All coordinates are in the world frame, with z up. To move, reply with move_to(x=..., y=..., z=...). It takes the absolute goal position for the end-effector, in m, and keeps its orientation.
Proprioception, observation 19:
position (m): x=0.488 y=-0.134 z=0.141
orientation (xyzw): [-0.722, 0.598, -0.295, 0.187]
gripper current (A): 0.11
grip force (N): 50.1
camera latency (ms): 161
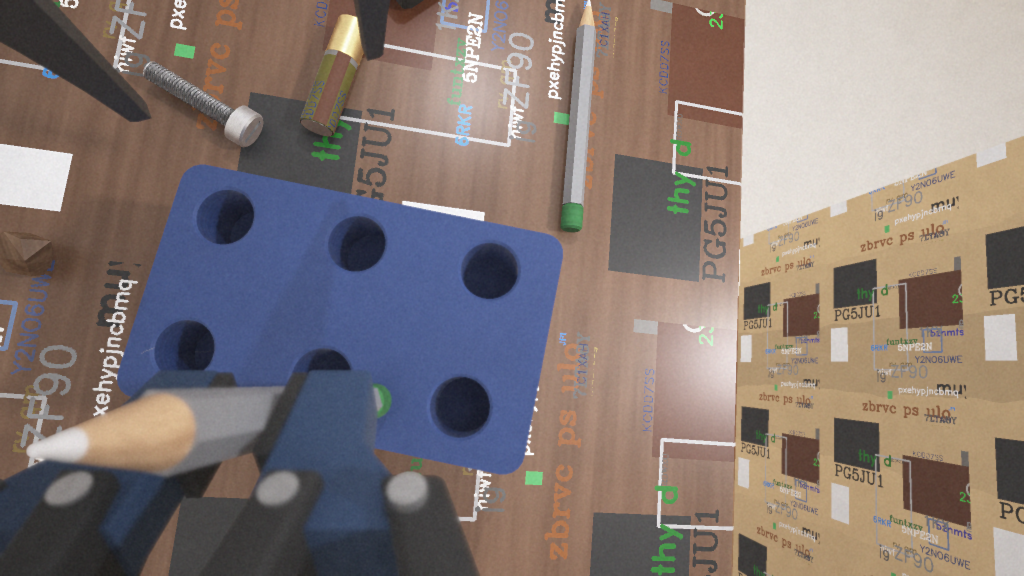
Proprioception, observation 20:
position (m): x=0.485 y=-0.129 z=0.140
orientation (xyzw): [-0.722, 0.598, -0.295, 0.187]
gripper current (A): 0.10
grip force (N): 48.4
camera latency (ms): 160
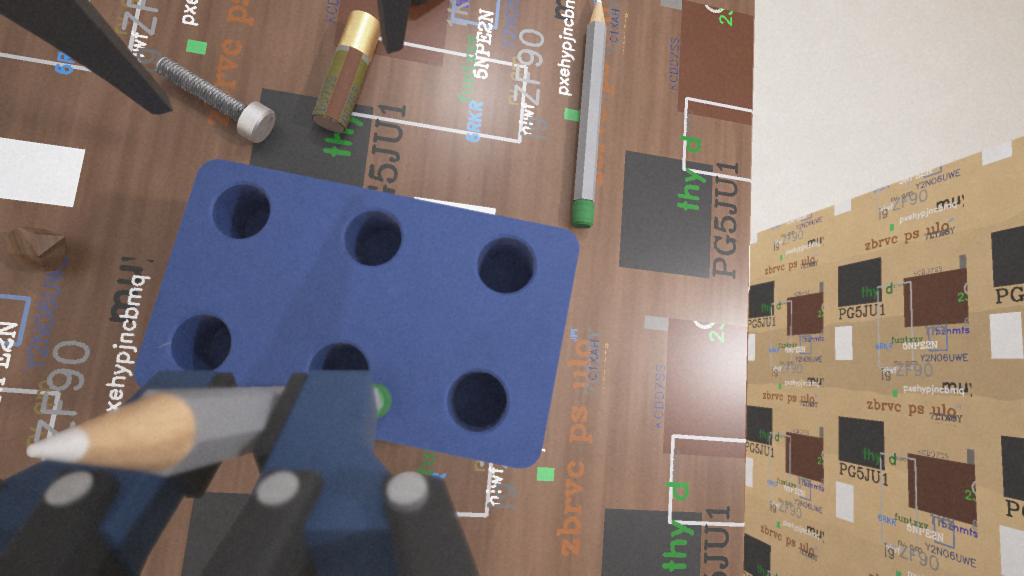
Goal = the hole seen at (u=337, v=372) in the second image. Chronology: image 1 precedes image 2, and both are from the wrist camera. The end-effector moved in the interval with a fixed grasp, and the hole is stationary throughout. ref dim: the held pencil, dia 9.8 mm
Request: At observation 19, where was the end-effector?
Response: x=0.488 y=-0.134 z=0.141
